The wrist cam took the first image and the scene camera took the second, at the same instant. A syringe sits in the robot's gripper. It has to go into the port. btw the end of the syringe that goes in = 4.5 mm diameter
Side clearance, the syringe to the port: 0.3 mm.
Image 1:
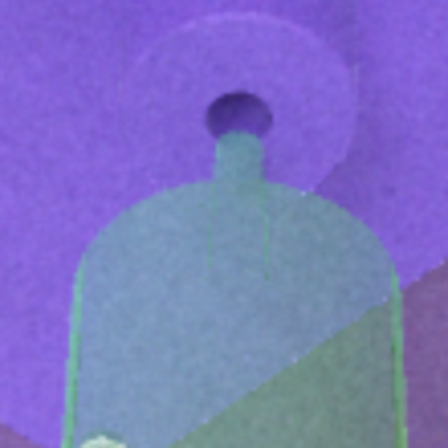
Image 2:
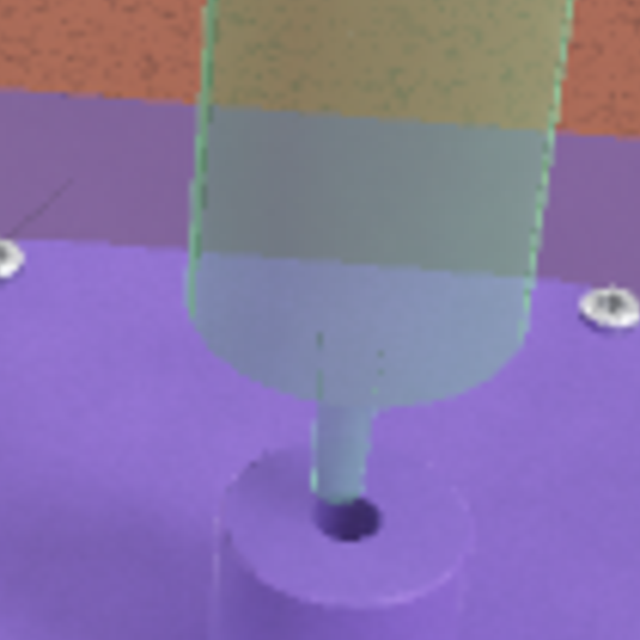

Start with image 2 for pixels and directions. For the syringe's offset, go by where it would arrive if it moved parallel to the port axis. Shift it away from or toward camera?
Toward
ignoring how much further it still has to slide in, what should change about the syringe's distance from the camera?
make it closer
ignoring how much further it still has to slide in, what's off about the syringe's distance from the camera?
it's too far
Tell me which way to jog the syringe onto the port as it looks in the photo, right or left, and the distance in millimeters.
Right, 0.9 millimeters
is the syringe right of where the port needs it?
no
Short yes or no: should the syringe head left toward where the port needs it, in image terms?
No
